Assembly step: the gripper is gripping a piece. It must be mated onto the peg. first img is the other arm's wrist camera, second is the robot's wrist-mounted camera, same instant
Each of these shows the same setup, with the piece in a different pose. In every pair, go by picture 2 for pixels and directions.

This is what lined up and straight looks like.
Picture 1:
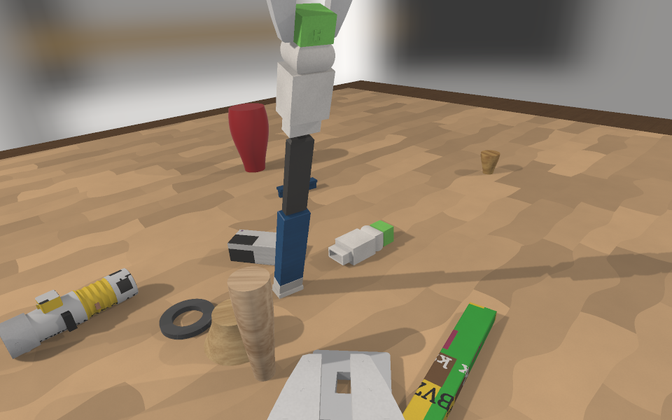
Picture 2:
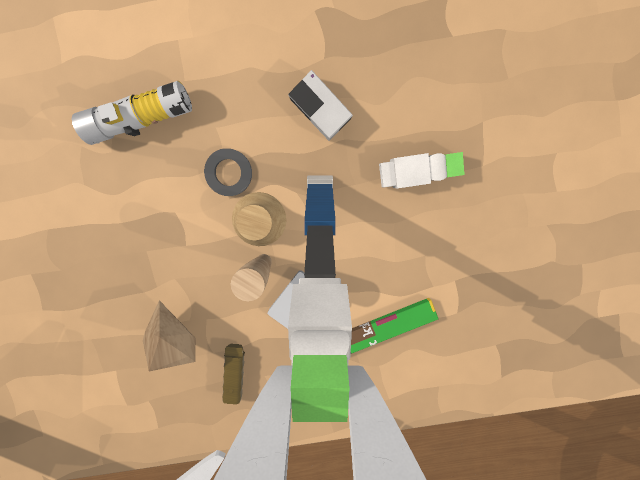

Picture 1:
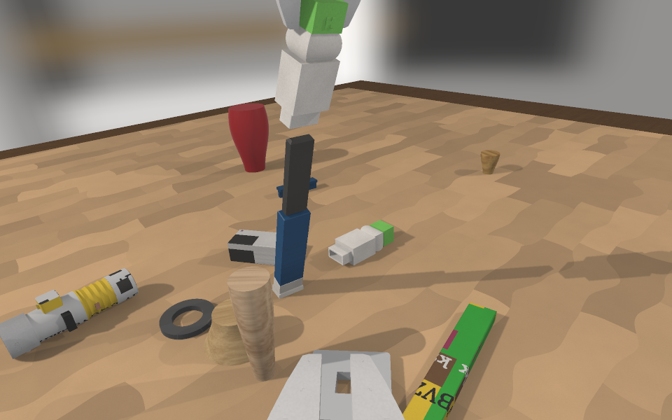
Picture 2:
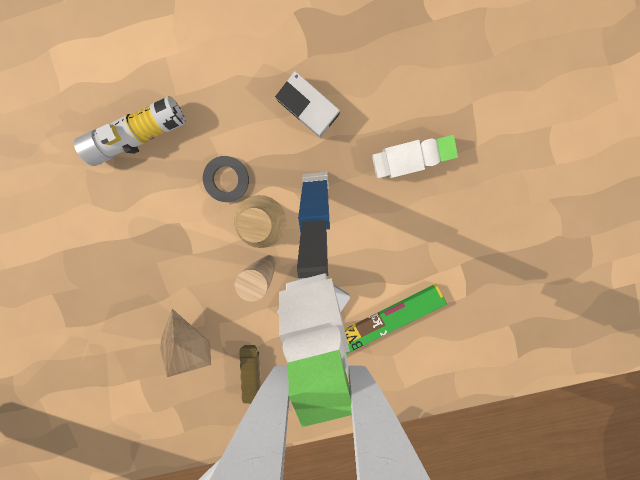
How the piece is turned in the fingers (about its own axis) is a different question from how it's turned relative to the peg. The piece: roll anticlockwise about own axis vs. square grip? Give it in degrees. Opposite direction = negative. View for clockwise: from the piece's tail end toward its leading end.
13
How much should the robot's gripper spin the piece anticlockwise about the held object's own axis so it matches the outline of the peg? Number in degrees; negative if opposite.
-7
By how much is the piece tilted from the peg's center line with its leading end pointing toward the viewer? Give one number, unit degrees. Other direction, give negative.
0
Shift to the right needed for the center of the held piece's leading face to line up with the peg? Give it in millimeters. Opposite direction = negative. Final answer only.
1.9
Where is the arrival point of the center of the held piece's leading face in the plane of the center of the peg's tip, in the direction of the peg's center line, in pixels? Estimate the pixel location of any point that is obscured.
(308, 274)

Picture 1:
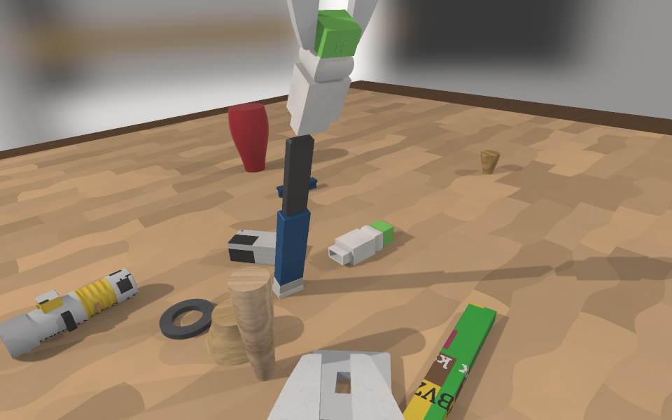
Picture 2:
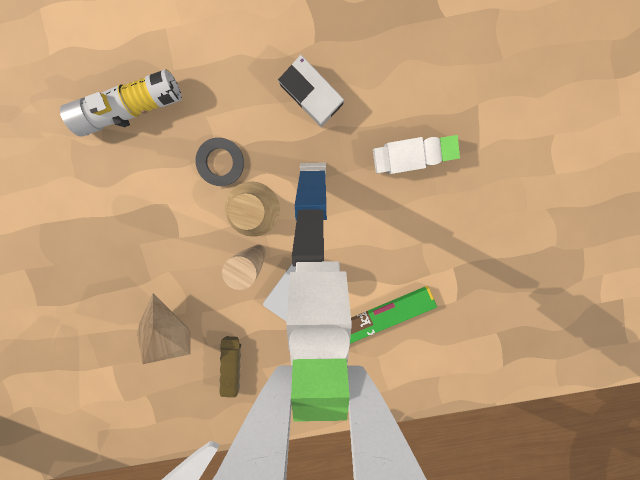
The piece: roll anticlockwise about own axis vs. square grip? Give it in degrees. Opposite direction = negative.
0
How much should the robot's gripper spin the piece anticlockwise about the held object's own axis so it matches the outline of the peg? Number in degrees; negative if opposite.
1
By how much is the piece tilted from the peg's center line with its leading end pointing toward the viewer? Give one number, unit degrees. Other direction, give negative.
12
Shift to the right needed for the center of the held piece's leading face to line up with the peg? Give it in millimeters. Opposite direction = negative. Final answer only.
-4.9
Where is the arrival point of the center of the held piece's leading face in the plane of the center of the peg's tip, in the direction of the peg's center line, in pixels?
(317, 263)

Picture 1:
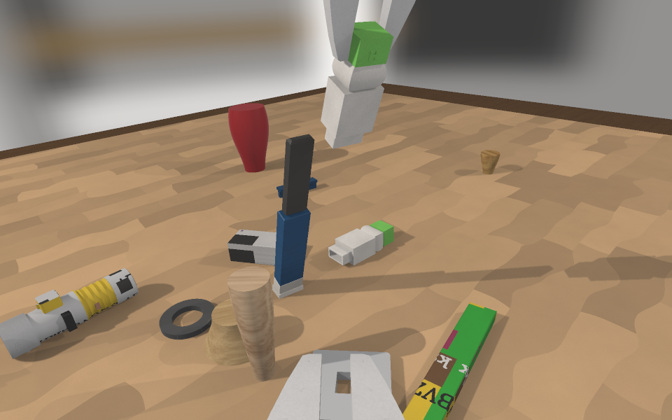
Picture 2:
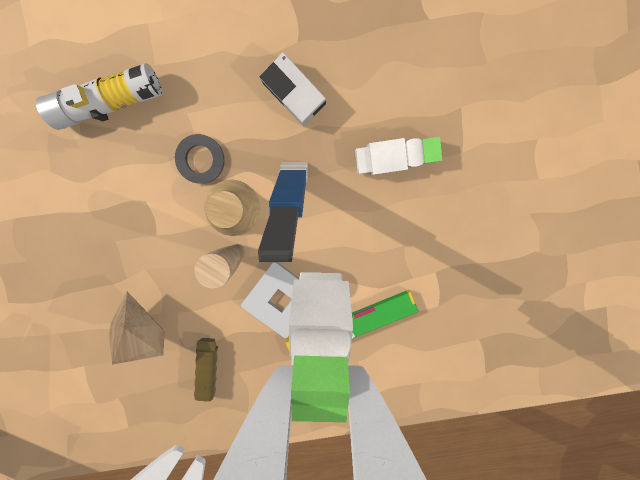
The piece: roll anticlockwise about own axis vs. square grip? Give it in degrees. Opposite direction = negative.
-2
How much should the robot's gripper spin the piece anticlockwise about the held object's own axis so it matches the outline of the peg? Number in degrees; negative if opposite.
2
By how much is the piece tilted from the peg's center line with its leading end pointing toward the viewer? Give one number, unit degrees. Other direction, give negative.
5
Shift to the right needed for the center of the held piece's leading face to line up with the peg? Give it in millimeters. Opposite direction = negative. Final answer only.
-23.3
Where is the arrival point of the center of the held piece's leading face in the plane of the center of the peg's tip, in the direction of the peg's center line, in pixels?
(320, 280)

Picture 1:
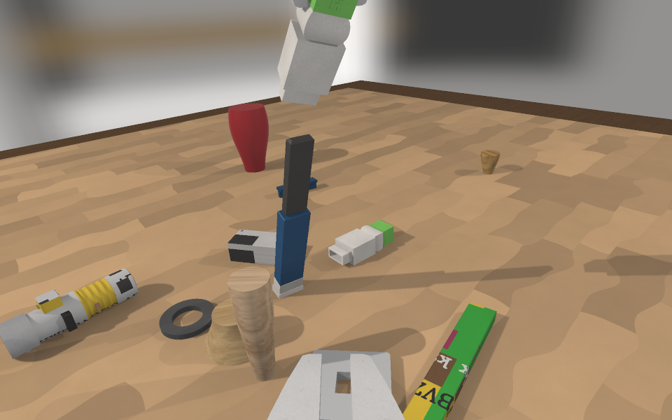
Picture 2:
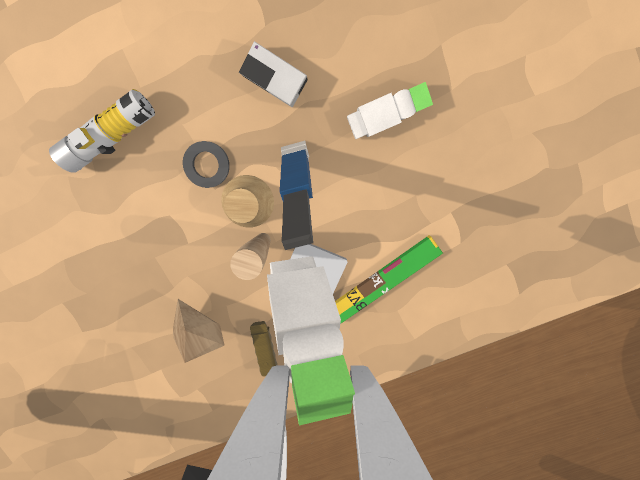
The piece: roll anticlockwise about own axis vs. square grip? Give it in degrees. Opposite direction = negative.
-2
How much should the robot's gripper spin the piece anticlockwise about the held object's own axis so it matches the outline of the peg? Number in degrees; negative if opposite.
14
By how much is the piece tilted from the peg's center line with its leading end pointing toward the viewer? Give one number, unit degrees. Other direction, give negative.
11
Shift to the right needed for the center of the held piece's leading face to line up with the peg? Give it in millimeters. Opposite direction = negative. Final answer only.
3.0
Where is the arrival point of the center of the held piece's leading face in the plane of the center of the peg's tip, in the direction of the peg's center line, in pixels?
(291, 239)
